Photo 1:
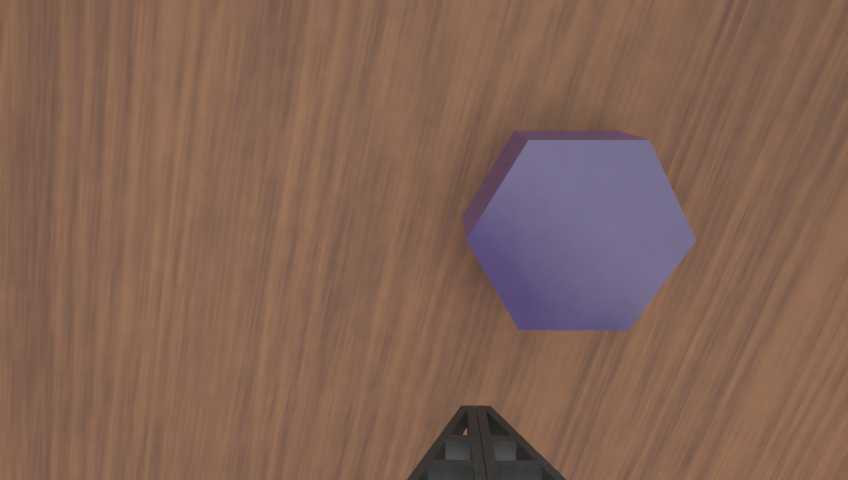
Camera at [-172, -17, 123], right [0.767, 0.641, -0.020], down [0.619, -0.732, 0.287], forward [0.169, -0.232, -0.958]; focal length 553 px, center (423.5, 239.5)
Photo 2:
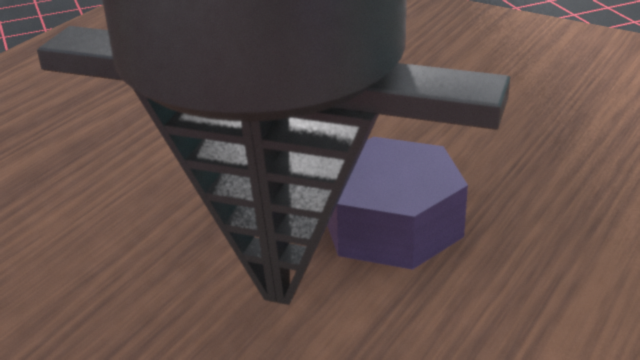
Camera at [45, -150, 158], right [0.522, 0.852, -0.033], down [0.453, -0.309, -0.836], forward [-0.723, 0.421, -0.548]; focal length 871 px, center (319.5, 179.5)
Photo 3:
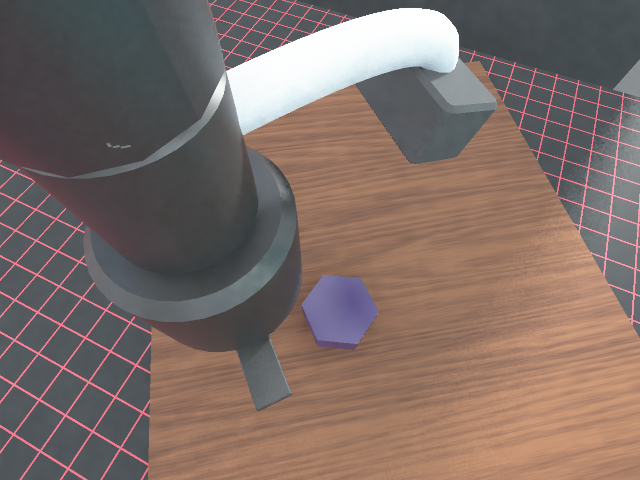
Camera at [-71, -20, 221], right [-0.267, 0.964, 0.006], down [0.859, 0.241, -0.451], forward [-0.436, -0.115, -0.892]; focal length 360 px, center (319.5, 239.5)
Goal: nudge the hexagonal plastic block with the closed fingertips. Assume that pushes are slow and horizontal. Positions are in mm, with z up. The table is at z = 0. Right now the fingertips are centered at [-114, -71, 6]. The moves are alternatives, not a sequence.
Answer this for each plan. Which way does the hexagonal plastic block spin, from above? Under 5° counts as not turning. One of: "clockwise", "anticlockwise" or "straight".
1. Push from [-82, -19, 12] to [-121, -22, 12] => straight
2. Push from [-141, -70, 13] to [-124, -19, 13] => anticlockwise
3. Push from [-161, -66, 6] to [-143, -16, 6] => clockwise
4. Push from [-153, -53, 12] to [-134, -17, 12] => clockwise
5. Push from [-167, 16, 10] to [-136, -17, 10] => straight
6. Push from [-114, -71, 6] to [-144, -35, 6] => clockwise
